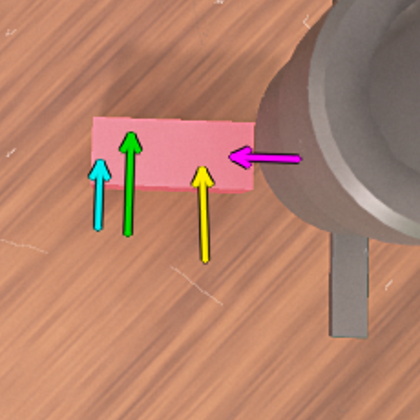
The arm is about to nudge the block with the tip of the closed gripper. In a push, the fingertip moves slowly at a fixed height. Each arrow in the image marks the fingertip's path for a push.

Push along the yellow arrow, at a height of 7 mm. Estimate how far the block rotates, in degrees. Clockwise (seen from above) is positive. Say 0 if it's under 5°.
-23

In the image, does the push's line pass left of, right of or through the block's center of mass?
Right of it
